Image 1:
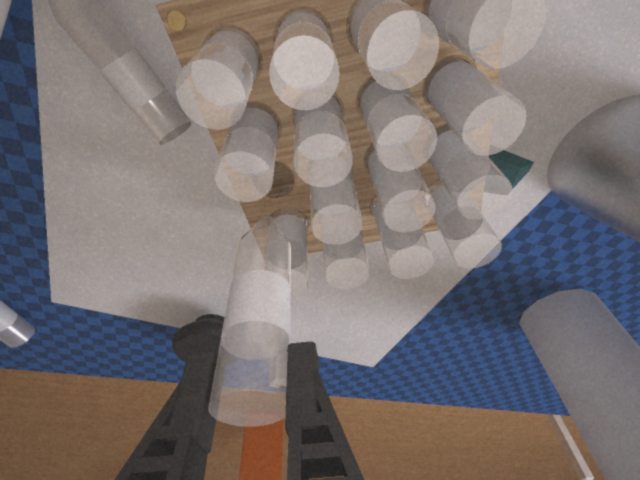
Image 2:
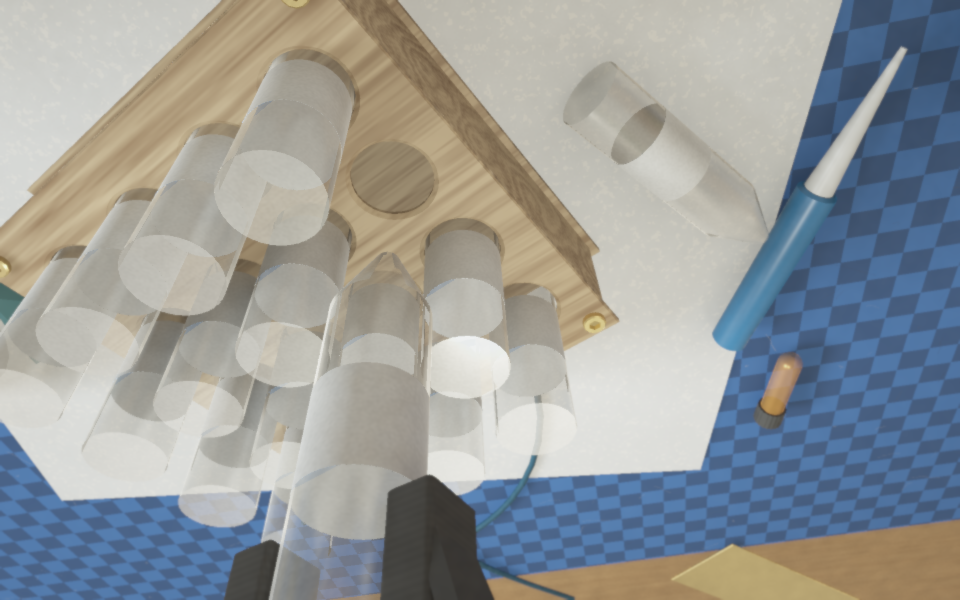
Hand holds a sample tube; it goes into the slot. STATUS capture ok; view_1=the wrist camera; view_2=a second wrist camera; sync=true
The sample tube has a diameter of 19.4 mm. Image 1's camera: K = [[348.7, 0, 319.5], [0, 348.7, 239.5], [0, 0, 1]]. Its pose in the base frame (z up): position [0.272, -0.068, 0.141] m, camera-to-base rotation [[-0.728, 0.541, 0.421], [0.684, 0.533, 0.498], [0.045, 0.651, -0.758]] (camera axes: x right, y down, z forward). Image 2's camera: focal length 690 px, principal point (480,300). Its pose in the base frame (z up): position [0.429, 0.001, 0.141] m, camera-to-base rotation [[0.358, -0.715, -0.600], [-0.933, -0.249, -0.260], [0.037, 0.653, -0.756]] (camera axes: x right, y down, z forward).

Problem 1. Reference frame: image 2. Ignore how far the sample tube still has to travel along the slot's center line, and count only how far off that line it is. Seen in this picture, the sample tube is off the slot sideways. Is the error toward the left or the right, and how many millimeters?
Toward the right, 1 mm
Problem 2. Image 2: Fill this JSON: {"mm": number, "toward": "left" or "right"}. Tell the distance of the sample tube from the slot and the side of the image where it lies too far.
{"mm": 1, "toward": "right"}
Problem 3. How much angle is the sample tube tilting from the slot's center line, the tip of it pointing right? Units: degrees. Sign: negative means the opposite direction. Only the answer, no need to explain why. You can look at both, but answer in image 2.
1
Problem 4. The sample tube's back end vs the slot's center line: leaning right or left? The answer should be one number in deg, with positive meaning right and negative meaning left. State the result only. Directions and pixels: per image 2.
-1
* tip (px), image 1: (267,220)
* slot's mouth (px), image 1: (273,181)
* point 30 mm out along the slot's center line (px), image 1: (269,219)
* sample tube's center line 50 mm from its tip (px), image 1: (257,321)
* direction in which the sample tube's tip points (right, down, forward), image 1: [-0.06, -0.65, 0.76]
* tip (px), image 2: (388,261)
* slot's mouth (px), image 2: (392,181)
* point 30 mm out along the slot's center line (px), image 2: (383,256)
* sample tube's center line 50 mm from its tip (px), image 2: (363,464)
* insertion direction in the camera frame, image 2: [-0.04, -0.65, 0.76]
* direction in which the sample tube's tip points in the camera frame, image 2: [-0.03, -0.66, 0.75]
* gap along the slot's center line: 31 mm
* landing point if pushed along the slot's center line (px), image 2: (396,182)
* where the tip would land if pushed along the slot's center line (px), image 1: (271,180)
